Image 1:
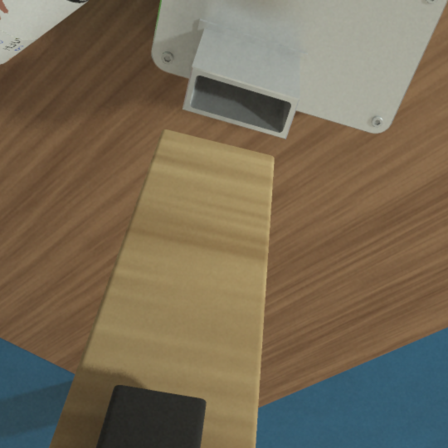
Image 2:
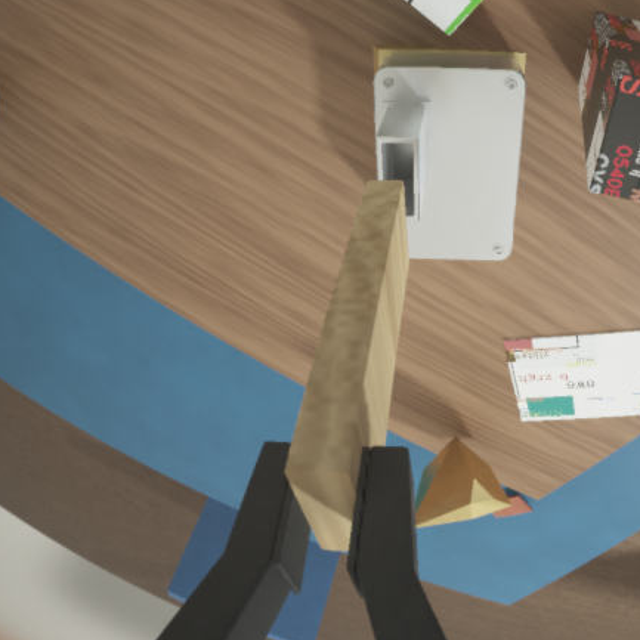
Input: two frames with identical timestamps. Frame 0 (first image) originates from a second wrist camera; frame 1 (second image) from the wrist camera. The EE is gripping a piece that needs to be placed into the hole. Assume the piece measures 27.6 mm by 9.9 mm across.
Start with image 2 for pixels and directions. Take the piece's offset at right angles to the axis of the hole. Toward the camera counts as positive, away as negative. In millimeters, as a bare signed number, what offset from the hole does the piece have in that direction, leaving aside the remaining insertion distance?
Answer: 4.1
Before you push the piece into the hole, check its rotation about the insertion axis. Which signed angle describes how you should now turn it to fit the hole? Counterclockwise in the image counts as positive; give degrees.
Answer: -2°
